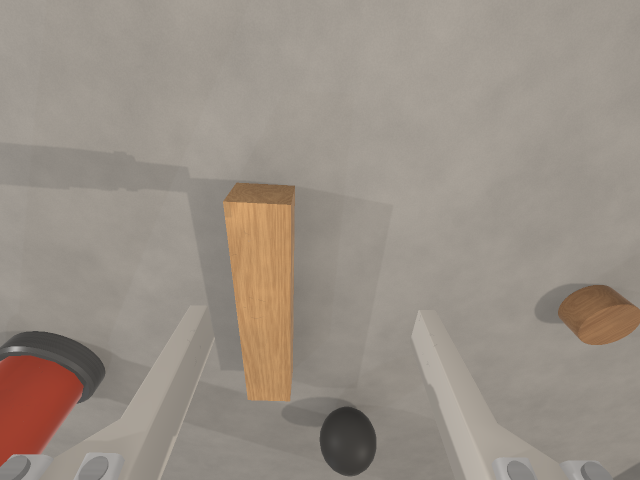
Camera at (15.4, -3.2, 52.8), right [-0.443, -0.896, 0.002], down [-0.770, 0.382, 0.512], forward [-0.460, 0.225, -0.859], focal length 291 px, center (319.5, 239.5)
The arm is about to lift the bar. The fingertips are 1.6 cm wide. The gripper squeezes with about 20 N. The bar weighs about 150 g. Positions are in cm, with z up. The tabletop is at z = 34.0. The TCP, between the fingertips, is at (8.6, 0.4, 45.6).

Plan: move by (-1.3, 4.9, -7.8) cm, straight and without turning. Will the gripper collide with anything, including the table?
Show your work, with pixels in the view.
Path of the gripper's tip: (313, 325) to (256, 268)
Height above the table: 11.6 cm to 3.8 cm
Nothing is in the way.
Answer: No.
